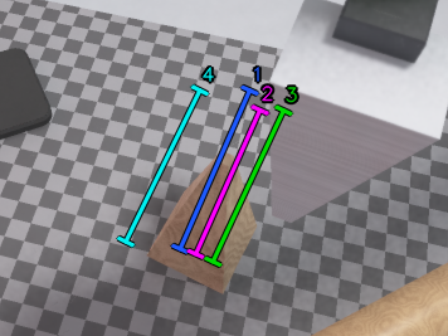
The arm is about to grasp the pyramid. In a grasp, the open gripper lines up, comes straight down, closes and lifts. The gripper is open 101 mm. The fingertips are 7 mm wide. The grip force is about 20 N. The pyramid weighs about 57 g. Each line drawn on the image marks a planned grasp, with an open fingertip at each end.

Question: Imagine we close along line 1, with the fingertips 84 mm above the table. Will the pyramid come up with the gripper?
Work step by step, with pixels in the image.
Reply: Open fingertips: (180, 248) and (249, 90)
Way in: clear.
The fingers overlap it by 9 mm from their tips.
Width at the pads: 10 mm
Once gripped, the pads press on it about 15° from head-on.
Weight: about 57 g
Center of mass: (207, 221), 3 mm horizontally from the middle of where it's gripped
The pads can hold that.
Answer: Yes.
